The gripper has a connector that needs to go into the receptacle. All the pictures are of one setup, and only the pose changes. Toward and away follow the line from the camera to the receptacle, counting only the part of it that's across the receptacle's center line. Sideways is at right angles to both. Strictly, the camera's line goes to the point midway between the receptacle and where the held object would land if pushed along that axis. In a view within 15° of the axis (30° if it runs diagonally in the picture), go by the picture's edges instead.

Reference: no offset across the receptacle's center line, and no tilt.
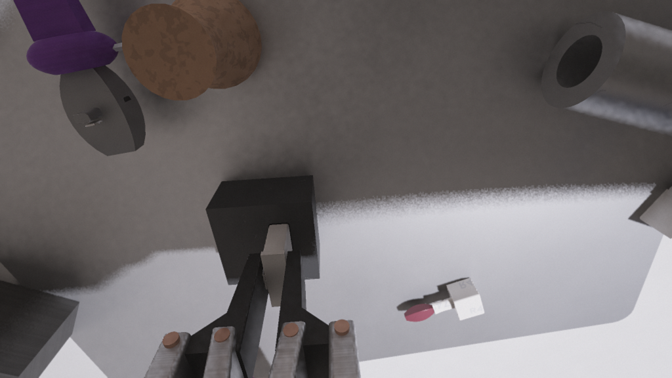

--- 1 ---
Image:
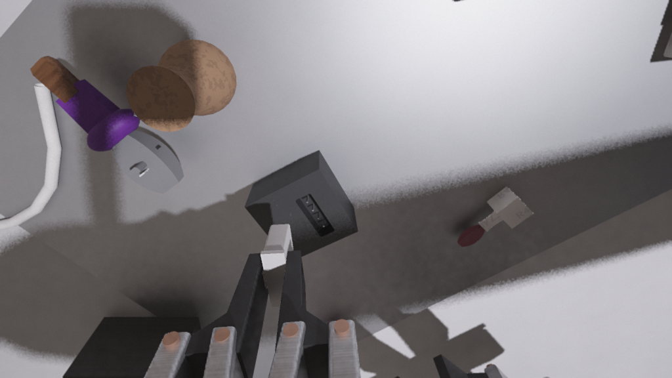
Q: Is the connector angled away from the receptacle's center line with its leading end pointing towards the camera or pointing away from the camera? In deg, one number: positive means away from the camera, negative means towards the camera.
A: +1

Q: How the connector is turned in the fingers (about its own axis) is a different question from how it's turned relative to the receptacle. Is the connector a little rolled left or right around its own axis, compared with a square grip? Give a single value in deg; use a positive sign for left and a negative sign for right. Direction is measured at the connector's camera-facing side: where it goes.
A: 0

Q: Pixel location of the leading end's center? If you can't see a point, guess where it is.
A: (284, 248)

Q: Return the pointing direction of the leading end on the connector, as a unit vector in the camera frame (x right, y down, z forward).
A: [-0.02, -0.47, 0.88]

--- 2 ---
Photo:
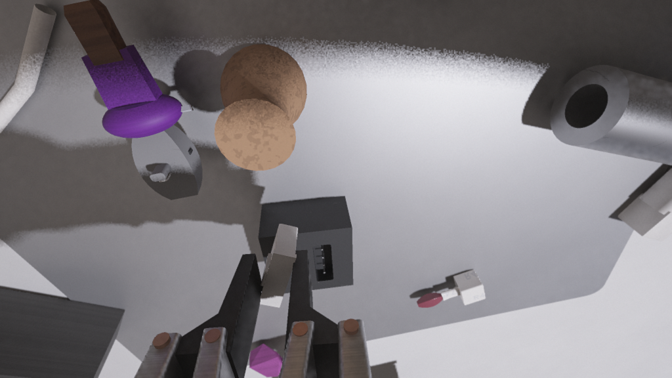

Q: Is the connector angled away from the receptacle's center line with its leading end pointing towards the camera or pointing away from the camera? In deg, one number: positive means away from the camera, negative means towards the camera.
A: +7

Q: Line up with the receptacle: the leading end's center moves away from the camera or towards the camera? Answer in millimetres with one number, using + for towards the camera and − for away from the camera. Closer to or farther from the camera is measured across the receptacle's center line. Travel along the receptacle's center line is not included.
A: -21.1

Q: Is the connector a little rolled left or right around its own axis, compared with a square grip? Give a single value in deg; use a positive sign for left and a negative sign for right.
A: -21

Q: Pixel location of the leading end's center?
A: (281, 248)

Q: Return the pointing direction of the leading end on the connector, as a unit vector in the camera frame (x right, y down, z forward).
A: [-0.04, -0.49, 0.87]

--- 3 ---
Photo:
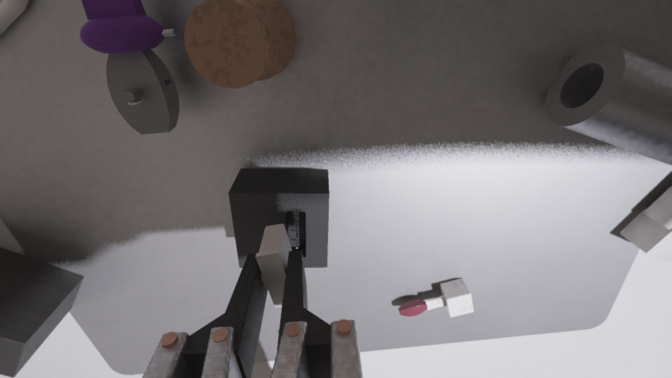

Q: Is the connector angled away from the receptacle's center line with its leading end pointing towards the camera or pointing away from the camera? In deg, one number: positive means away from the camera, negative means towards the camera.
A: 0

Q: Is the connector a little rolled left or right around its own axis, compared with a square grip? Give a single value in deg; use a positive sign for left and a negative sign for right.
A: +7

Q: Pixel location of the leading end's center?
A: (282, 248)

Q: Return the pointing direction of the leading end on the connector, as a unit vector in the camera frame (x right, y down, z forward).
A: [-0.04, -0.48, 0.87]

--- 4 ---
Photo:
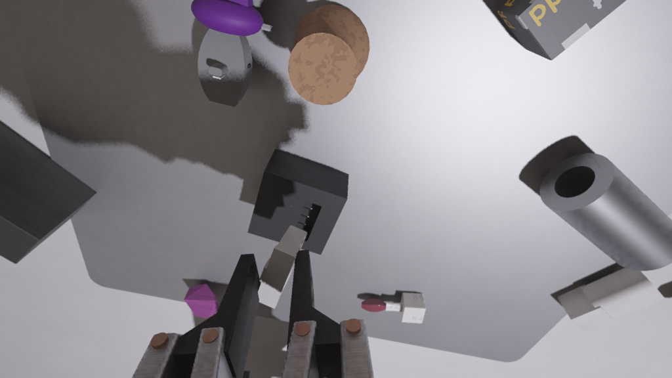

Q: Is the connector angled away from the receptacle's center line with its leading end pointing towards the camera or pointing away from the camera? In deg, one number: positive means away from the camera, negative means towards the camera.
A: +10

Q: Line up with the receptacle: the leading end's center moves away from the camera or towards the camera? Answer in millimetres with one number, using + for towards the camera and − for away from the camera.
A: -7.6

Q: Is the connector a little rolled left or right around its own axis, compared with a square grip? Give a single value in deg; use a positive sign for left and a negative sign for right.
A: -25

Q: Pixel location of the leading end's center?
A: (289, 251)

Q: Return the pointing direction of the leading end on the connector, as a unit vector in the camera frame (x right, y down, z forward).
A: [0.17, -0.37, 0.91]

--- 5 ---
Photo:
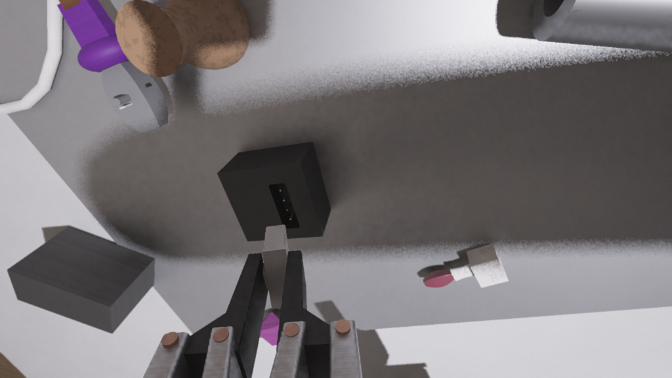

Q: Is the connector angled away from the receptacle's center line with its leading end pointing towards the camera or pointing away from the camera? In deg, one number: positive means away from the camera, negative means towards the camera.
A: +16

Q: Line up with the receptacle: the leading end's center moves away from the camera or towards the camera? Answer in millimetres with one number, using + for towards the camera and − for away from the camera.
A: +4.6

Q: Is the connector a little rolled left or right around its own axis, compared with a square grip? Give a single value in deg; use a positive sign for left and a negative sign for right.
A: 0

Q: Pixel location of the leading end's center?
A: (279, 250)

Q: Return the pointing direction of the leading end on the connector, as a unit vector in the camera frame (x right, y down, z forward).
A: [-0.15, -0.39, 0.91]

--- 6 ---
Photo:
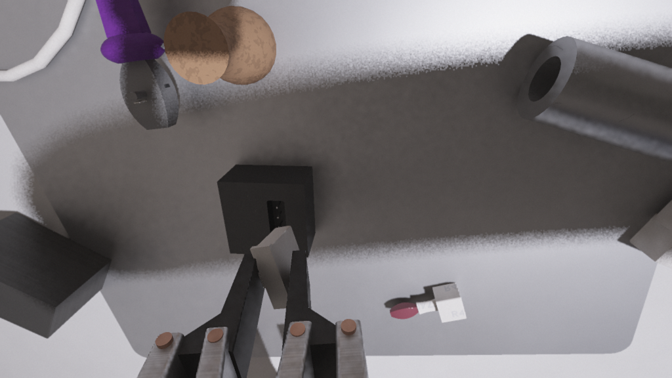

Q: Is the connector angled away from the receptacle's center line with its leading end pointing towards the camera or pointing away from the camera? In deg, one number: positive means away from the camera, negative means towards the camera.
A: +1

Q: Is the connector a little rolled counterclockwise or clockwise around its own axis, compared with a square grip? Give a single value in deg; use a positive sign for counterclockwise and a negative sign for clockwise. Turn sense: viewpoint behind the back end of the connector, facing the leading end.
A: +14

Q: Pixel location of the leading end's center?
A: (292, 252)

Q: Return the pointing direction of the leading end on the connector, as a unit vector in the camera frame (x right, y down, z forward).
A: [0.28, -0.32, 0.91]

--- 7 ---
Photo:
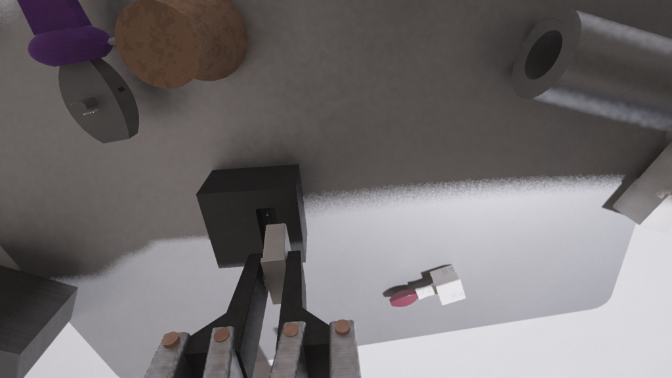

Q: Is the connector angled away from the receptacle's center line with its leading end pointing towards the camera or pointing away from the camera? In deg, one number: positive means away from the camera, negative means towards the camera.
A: -8

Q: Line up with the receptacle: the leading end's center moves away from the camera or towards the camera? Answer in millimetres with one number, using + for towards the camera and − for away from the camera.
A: -2.6

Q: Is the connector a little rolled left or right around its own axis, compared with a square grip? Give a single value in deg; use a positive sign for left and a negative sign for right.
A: 0

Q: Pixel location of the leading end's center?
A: (280, 244)

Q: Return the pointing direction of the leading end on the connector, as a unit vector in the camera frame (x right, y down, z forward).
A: [-0.09, -0.62, 0.78]
